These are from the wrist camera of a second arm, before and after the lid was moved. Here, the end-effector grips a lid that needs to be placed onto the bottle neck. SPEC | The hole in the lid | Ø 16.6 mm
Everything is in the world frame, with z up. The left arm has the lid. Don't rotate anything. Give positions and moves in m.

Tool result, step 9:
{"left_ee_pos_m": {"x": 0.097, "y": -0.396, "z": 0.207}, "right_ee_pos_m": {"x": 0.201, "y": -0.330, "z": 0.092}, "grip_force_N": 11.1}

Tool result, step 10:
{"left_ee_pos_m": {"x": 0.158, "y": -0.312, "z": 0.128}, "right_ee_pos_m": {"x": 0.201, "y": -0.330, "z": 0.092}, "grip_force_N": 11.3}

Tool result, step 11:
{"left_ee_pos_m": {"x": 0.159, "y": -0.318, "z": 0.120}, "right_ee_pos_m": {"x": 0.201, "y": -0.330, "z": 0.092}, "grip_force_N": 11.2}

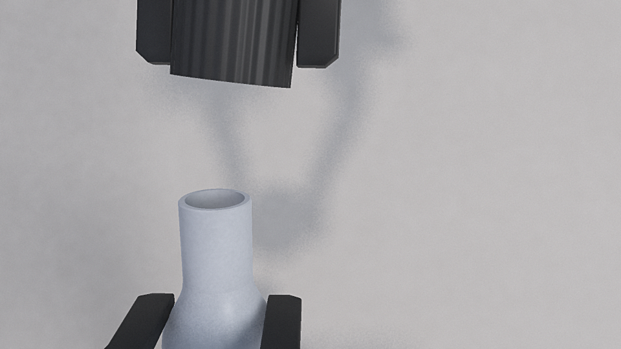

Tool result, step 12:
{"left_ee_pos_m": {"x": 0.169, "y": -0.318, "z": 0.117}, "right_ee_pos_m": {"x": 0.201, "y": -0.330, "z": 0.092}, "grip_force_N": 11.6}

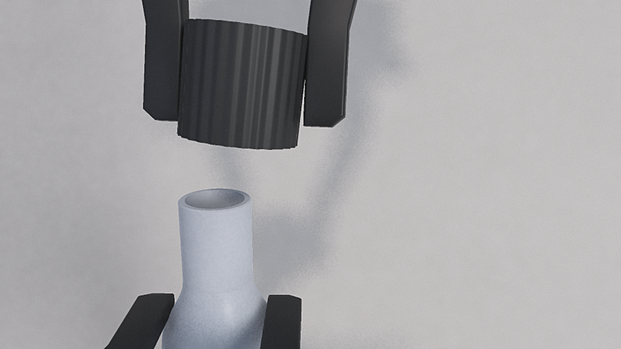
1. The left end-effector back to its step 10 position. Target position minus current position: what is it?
{"x": -0.011, "y": 0.006, "z": 0.011}
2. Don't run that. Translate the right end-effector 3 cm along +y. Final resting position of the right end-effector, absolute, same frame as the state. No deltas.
{"x": 0.201, "y": -0.300, "z": 0.092}
